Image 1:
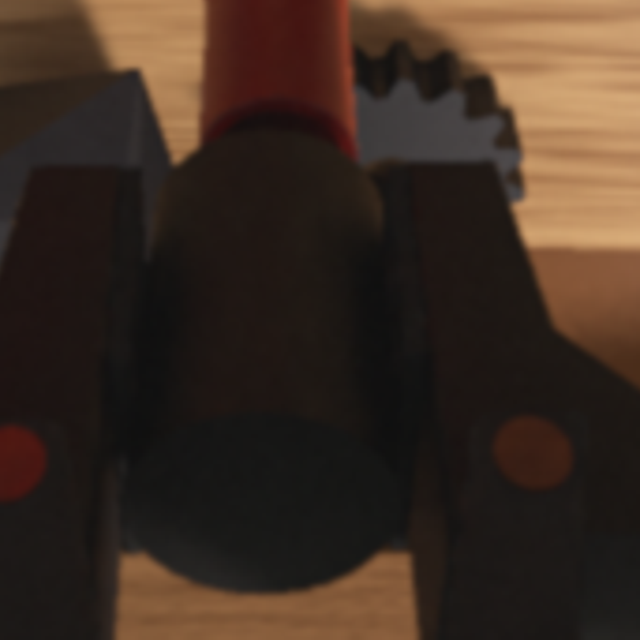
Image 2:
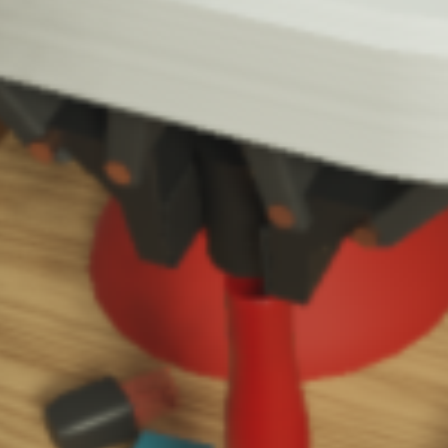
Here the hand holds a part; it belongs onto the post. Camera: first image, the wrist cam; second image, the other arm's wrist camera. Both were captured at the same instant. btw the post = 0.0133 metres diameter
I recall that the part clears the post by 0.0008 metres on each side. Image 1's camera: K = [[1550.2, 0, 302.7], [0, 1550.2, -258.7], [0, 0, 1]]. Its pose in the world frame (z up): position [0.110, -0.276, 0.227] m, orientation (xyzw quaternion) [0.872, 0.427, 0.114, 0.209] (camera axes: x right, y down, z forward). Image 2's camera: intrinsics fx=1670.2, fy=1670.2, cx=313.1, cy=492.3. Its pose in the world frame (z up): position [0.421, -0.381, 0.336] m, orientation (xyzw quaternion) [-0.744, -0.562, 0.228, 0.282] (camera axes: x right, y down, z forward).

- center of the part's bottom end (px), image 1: [268, 214]
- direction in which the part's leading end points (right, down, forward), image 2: [0.04, 0.68, 0.73]
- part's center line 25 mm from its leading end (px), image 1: [261, 500]
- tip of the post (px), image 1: [277, 160]
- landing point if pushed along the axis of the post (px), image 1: [268, 154]
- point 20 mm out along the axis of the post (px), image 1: [278, 359]
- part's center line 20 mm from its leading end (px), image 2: [246, 161]
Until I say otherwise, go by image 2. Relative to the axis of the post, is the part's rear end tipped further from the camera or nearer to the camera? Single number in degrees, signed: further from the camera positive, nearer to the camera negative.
+1
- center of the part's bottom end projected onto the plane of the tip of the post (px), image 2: [255, 276]
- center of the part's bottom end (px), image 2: [253, 249]
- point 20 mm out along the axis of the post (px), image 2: [252, 195]
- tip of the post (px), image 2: [257, 279]
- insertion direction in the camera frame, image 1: [-0.02, -0.46, 0.89]
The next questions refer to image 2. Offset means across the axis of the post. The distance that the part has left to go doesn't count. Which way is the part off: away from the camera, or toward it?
away
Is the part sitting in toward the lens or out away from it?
out
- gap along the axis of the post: 6.7 mm
